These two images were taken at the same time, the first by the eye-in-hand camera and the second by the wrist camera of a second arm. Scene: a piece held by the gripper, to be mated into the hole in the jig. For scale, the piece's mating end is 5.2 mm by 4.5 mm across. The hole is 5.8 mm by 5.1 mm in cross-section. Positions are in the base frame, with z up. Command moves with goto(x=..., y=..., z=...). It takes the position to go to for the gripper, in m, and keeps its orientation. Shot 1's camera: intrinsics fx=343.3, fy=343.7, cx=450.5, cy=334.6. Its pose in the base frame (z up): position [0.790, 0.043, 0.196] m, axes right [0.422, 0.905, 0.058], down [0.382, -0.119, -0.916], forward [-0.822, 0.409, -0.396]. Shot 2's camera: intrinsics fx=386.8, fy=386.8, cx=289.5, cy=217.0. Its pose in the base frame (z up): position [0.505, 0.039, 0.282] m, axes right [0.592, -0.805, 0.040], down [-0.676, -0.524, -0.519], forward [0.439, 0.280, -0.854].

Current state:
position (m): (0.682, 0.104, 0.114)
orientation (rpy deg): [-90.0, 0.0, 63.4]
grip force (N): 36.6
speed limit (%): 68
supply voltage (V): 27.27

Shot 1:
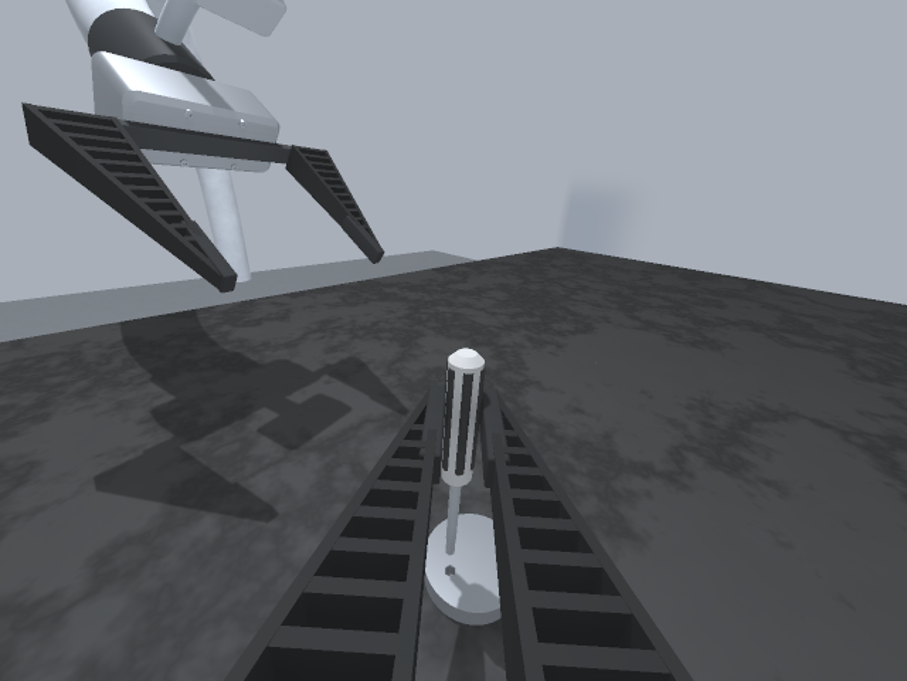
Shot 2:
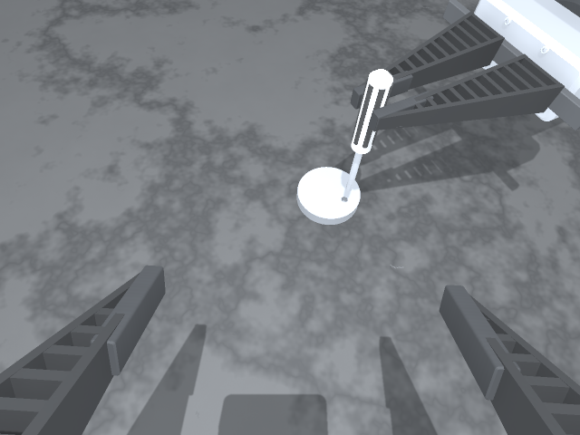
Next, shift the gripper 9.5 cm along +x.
goto(x=0.777, y=0.104, z=0.114)

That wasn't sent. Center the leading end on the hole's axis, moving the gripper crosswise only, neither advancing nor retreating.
goto(x=0.682, y=0.105, z=0.114)
